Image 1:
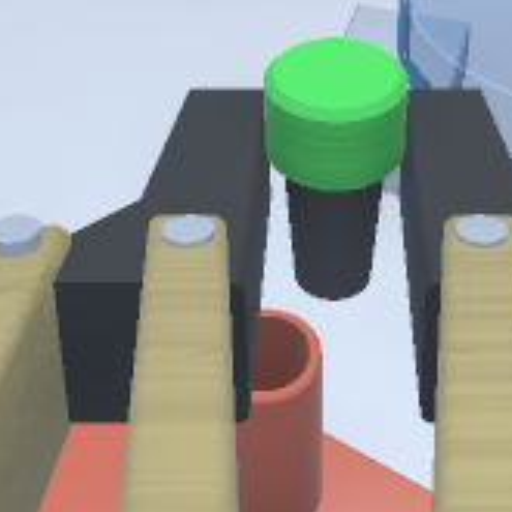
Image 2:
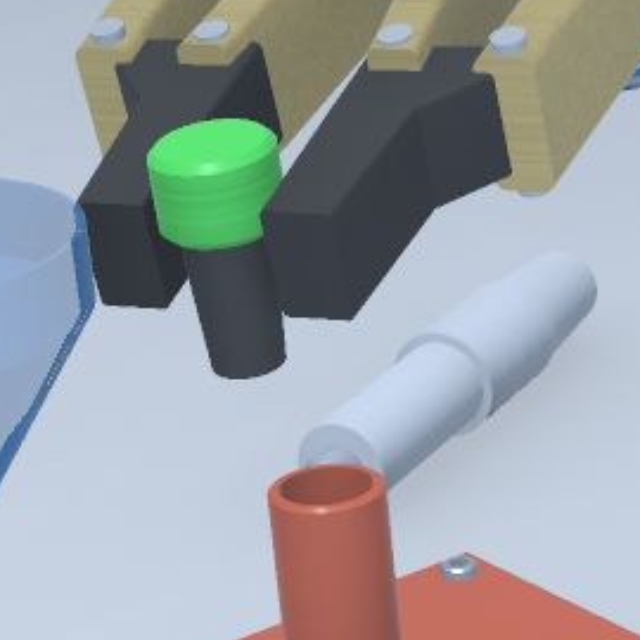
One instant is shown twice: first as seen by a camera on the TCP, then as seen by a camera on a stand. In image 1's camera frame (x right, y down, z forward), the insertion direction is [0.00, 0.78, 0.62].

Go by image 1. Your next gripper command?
Swing the gripped bung's rear end 6 degrees nearer to the camera, pivoting on its lower end. Move the gripped bung 9 mm to the left. Then slide it straight in.
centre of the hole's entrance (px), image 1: [265, 352]
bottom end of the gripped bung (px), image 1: [332, 273]
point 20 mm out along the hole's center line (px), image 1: [259, 249]
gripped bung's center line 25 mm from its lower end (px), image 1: [335, 105]
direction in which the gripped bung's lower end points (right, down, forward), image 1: [-0.01, 0.84, 0.54]
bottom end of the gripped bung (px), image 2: [249, 362]
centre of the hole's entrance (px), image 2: [326, 485]
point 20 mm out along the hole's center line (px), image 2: [310, 334]
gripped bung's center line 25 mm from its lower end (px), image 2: [216, 176]
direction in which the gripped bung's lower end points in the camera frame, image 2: [0.15, 0.89, 0.44]
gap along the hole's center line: 16 mm
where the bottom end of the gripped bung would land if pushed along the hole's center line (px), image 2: [262, 480]
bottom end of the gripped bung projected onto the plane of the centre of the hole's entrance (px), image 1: [332, 353]
